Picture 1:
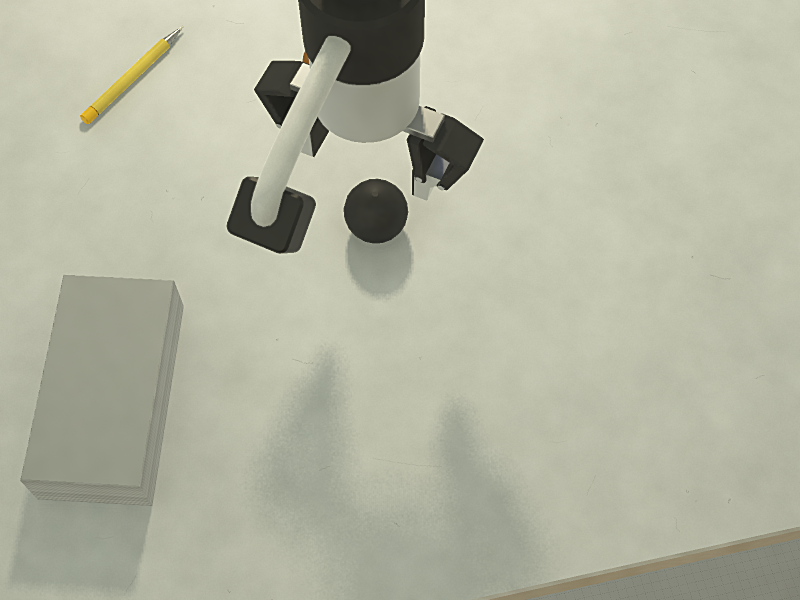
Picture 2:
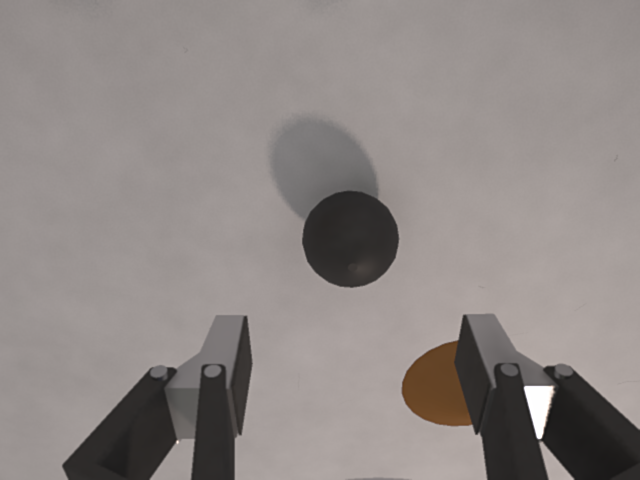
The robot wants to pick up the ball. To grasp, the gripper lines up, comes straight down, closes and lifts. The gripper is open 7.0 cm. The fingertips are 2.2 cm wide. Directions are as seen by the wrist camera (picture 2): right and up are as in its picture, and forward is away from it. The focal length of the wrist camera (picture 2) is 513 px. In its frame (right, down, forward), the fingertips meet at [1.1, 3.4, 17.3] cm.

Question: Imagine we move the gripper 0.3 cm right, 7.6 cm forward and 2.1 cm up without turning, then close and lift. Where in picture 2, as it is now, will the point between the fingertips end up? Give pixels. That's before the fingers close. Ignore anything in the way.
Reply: [350, 265]

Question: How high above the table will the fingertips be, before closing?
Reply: 2.7 cm

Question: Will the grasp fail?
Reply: No.

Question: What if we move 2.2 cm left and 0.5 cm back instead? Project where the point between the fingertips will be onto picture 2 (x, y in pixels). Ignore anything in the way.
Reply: [289, 342]

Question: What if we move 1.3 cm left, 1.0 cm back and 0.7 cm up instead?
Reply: [315, 322]

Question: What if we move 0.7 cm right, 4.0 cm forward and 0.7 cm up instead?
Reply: [364, 303]

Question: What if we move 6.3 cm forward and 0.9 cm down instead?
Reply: [344, 331]

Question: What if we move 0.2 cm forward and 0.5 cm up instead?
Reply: [353, 323]

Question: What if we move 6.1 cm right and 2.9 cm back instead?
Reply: [577, 359]

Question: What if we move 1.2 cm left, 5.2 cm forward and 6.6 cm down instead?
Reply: [318, 467]

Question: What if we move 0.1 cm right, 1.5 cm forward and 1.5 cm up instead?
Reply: [355, 290]
